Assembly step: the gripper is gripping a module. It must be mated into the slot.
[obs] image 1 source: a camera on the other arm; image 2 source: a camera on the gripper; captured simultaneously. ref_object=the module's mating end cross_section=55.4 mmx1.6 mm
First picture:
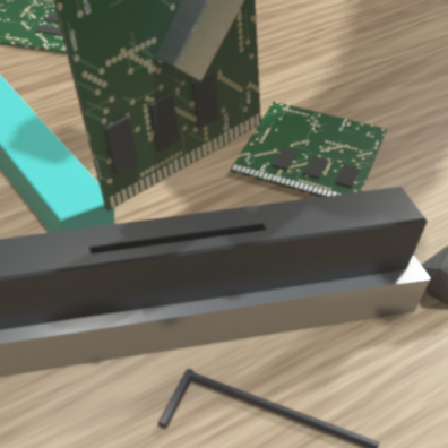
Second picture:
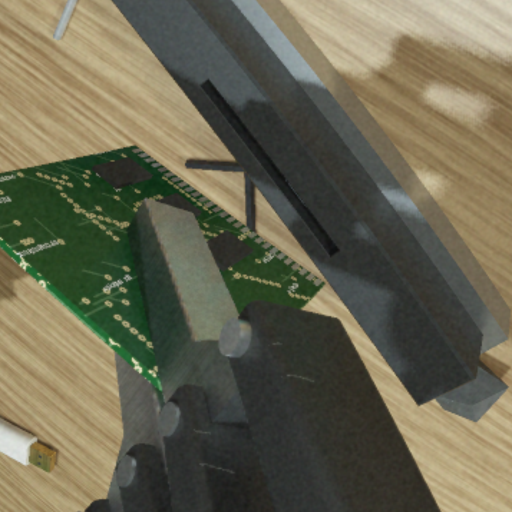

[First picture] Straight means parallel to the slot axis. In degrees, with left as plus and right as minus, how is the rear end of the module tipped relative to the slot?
+11°
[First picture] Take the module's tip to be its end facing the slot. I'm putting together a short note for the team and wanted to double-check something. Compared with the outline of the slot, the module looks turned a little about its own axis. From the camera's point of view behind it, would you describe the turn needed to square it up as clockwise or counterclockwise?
Clockwise
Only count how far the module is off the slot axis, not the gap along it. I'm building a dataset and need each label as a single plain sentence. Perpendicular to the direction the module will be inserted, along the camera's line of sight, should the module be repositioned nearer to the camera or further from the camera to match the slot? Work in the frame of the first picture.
It should be repositioned further from the camera.
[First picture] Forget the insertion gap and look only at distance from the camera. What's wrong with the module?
Too close to the camera.
